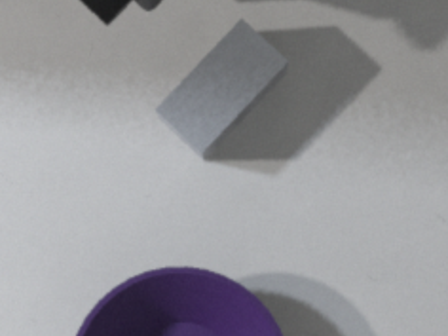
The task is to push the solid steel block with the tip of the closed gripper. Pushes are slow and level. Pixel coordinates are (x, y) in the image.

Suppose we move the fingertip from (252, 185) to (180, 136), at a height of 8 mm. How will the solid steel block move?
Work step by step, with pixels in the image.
In the image, it goes mostly left.
The center of mass is at (222, 91).
The push's line passes below the center of mass.
Pushing left, below the center of mass, turns it clockwise.
Answer: It slides, and turns clockwise by about 30° (seen from above).
